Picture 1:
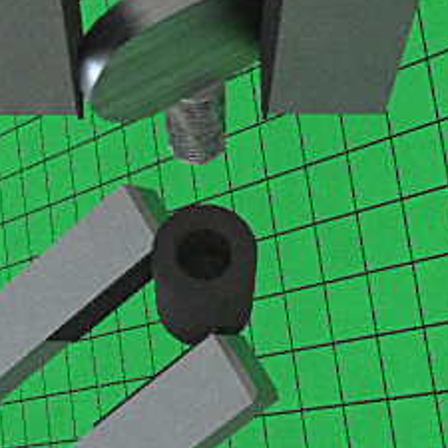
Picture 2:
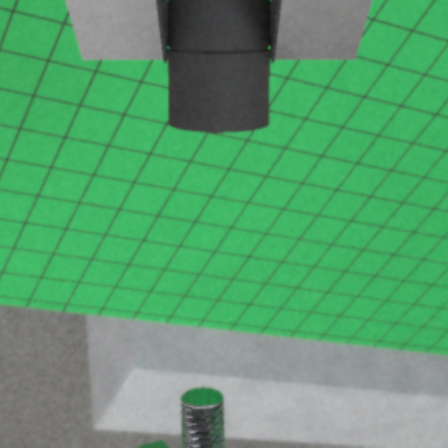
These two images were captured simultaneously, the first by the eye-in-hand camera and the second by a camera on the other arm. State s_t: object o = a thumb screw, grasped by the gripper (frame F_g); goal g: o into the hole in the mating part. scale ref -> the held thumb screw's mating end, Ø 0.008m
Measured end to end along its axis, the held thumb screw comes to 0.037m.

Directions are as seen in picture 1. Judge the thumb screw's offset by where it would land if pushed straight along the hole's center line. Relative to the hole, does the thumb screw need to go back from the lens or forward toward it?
Back from the lens, 4.1 mm.

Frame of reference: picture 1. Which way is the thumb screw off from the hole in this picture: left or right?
left
